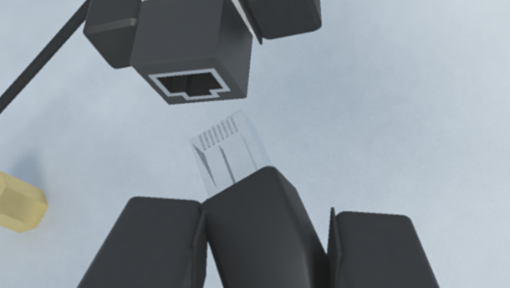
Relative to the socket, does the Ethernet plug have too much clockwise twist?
No.
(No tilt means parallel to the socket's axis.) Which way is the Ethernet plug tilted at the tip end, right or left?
Left
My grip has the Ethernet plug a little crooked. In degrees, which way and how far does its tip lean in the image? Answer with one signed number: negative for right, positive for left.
23°
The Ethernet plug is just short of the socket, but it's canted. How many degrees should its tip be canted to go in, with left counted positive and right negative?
-23°
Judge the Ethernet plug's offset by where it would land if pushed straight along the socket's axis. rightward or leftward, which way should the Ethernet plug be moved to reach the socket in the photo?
leftward
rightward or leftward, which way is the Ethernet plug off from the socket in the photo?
rightward
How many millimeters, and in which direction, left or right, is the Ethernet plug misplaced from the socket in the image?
7.6 mm, right
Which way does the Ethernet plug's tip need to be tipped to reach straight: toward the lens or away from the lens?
Toward the lens, by 14°.
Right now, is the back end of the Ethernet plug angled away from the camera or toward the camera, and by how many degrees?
Toward the camera, 14 degrees
